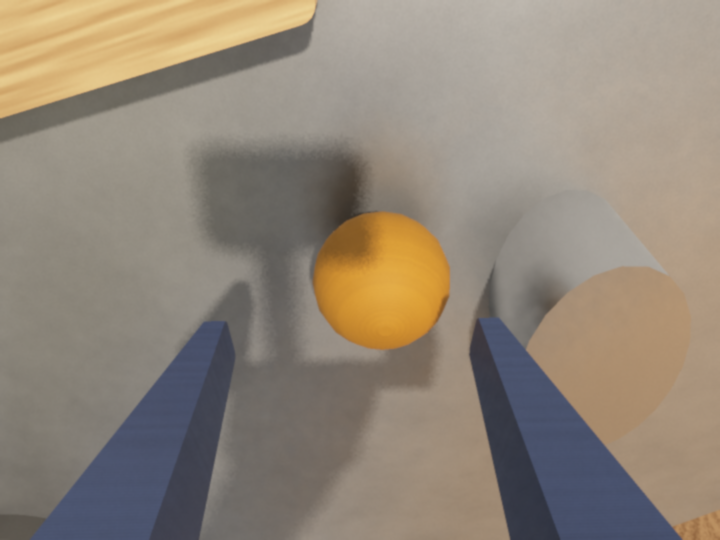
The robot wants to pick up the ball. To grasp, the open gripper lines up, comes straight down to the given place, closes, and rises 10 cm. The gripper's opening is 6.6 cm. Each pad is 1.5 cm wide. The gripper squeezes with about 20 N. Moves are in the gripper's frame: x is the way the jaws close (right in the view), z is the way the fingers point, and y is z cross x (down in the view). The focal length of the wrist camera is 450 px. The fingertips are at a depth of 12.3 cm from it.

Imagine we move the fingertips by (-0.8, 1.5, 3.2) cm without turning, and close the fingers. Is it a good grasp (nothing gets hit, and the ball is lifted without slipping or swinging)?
No
